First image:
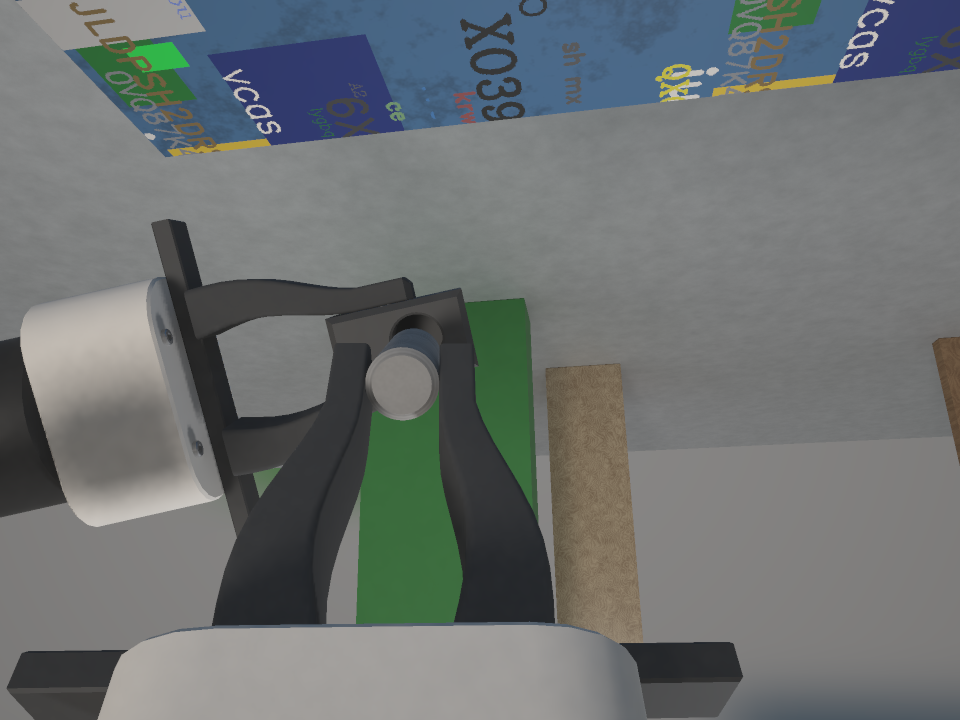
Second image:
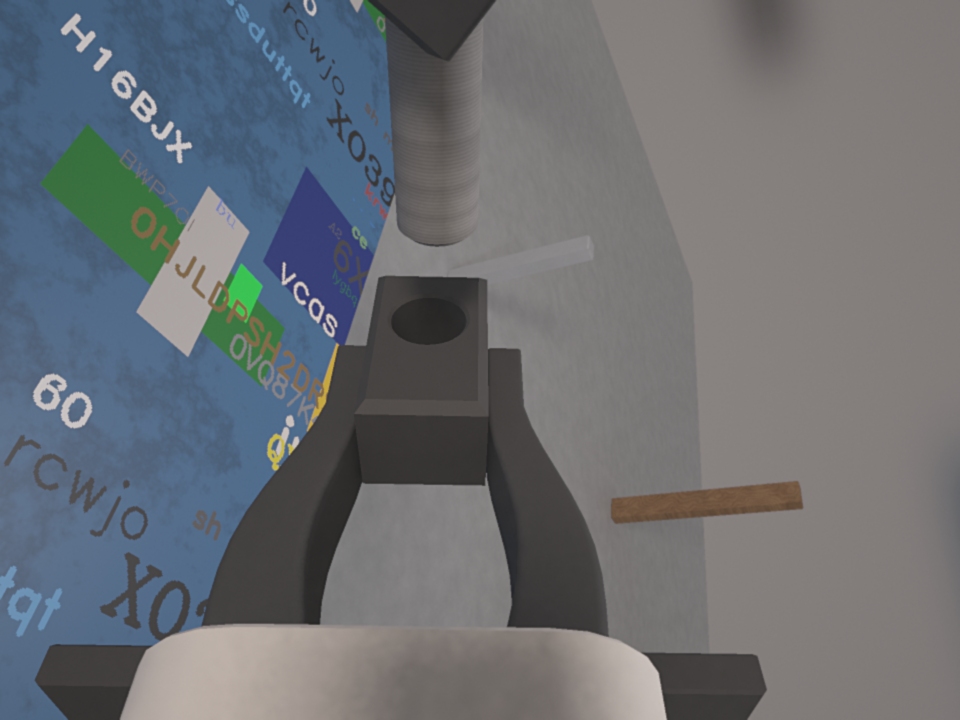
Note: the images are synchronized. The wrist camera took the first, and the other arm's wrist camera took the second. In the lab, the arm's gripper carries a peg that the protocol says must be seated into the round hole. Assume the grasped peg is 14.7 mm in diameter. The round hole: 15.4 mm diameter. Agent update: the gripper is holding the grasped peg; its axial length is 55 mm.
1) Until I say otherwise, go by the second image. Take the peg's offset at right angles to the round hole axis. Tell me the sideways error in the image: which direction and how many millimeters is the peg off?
Right, 2.1 mm

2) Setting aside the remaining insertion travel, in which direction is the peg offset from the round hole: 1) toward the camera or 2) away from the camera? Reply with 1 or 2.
1

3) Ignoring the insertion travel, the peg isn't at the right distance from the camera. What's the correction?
Move it farther from the camera.

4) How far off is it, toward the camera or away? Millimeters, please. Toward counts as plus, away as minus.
+0.7 mm
